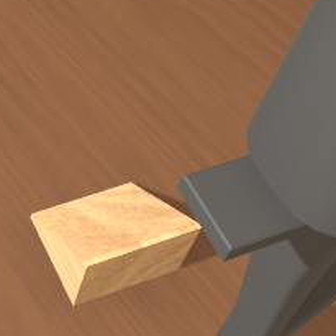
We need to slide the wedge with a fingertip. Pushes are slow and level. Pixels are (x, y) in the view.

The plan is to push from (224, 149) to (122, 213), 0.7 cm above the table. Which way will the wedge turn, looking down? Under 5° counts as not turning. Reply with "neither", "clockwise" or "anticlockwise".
anticlockwise
